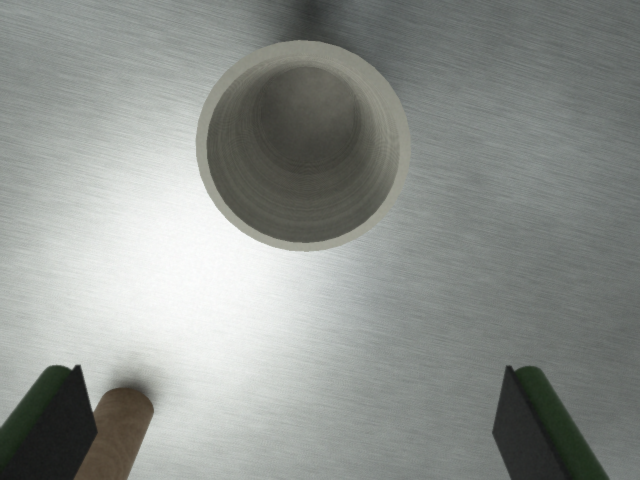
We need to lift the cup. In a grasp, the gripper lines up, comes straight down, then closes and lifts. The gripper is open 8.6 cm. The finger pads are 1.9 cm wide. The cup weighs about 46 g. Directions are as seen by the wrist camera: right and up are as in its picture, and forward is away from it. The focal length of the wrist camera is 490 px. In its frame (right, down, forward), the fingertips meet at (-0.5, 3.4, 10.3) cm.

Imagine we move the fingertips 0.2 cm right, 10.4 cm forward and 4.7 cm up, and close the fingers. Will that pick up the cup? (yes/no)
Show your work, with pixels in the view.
Open fingertips: (211, 207) and (414, 208)
Their height above the table: 3.3 cm
Way in: clear.
The fingers overlap it by 3.8 cm from their tips.
They meet a corner or a slope.
That's too steep for friction to hold.
Answer: no

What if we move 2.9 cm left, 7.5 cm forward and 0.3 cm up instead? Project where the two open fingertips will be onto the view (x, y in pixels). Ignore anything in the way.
(107, 323) and (344, 323)

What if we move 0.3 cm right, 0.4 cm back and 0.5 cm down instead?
(97, 430) and (521, 430)
